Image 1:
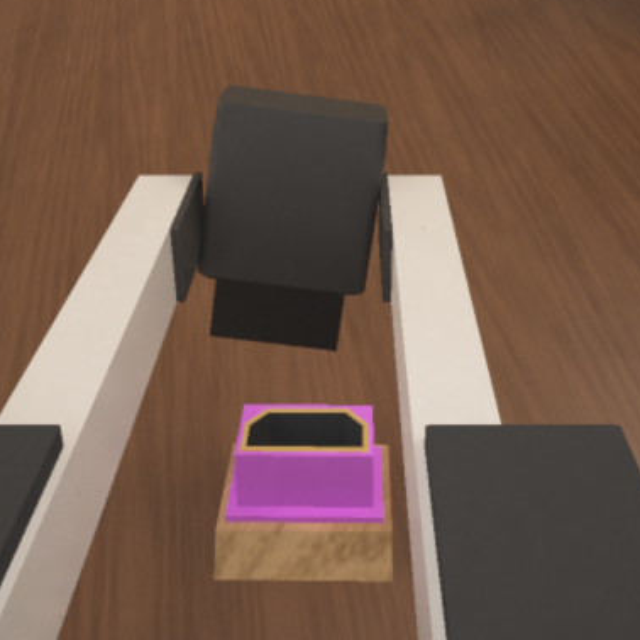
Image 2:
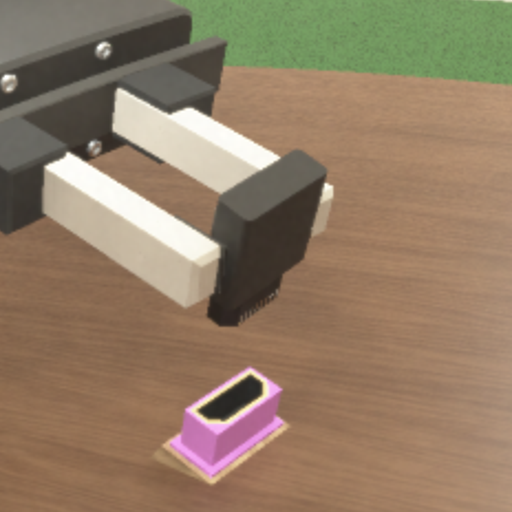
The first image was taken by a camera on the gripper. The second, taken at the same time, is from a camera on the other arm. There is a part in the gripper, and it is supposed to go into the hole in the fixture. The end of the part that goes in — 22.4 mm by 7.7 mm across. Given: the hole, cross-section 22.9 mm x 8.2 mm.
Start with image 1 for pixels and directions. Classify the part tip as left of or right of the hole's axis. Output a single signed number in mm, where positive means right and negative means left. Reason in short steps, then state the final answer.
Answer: Leading end at (275, 331), hole at (306, 429)
Gap along the axis ≈ 27.9 mm
Pushed straight in, it lands at (279, 453)
Its miss has a component of 27.1 px left
Scale that way ≈ 5.14 px/mm
Offset = 27.1 / 5.14 = 5.3 mm
=> -5.3
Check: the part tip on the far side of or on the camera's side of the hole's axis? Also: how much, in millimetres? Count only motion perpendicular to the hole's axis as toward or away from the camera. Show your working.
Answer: Image 1: leading end at (275, 331), hole at (306, 429)
Image 2: leading end at (246, 303), hole at (234, 399)
Let g be the gap along the axis, d the offset away from image 1's camera, and s the offset to the right in image 1
s ≈ -5.3 mm
In image 1 it looks 15.6 mm out along the axis: 0.69 g + 0.72 d + 0.02 s = 15.6
In image 2 it looks 25.0 mm out along the axis: 0.72 g - 0.32 d - 0.61 s = 25.0
Solving: g = 28.0 mm, d = -5.0 mm
=> camera's side, 5.0 mm
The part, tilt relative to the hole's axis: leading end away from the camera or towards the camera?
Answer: towards
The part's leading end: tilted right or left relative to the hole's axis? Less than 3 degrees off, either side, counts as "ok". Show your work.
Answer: Leading end at (275, 331)
30 mm back along its center line: (295, 175)
If it were straight, that would be at (269, 181)
The difference has a component of 26.1 px right
At about 5.89 px/mm, that's 26.1 / 5.89 = 4.4 mm
Its rear end leans asin(4.4 / 30) = 8° that way, so its leading end points left
=> left
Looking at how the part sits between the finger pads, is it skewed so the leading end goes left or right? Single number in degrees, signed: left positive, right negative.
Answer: 8
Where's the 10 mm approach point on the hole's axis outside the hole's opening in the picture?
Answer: (305, 388)
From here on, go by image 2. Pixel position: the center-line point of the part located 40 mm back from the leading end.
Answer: (272, 192)
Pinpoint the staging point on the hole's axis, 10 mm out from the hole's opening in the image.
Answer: (239, 372)
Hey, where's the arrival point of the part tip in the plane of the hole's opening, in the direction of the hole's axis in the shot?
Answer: (230, 381)
